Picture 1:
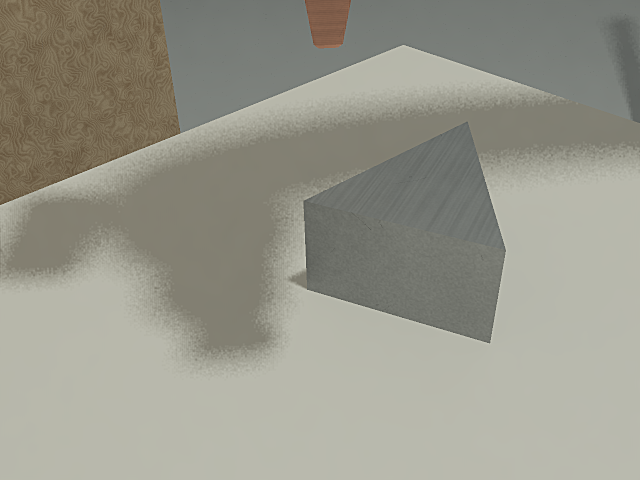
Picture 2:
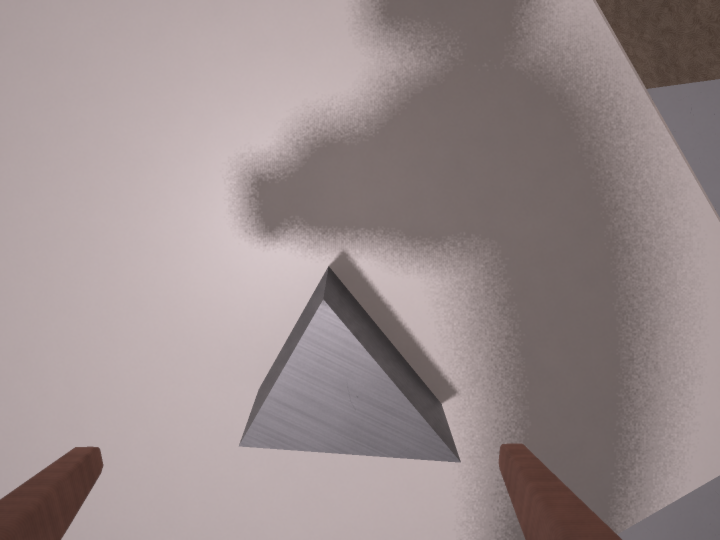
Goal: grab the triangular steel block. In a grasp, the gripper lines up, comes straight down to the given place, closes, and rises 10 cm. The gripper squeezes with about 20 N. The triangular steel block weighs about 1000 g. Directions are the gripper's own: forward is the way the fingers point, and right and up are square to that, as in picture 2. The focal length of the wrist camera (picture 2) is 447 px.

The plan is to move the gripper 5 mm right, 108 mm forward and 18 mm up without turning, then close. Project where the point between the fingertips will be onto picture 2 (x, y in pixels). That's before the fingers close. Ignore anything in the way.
(339, 246)

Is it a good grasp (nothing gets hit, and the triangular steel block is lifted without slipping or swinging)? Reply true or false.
false
